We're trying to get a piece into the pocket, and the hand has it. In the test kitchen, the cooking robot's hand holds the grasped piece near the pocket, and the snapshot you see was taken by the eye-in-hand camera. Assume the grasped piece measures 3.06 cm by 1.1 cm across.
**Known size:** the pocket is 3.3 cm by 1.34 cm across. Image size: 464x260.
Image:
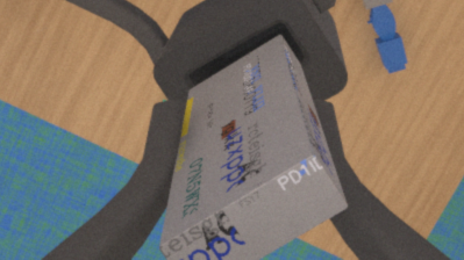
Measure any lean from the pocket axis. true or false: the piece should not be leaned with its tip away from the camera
true
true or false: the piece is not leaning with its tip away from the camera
false
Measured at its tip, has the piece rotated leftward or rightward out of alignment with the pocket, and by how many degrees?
Leftward, 5°
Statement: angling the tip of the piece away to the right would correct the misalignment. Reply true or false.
true
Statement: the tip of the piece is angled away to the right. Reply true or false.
false
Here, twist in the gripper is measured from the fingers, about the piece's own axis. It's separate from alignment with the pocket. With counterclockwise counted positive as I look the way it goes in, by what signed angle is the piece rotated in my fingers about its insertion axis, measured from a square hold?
32°
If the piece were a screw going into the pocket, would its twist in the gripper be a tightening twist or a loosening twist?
It would be a loosening twist of 32 degrees.
